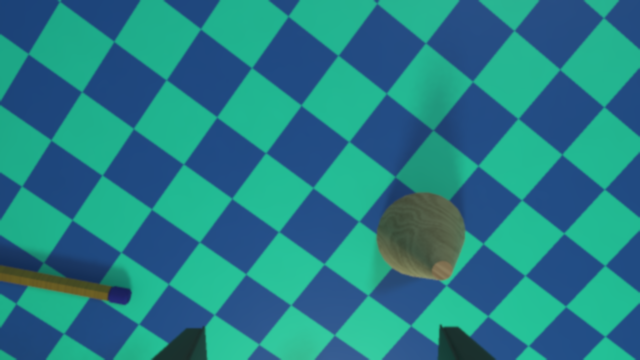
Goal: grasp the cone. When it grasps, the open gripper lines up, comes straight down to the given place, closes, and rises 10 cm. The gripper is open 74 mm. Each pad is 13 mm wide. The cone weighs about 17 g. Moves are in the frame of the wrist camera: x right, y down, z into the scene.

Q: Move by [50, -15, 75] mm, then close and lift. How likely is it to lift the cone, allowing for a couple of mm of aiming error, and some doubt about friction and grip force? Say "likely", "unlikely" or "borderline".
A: likely
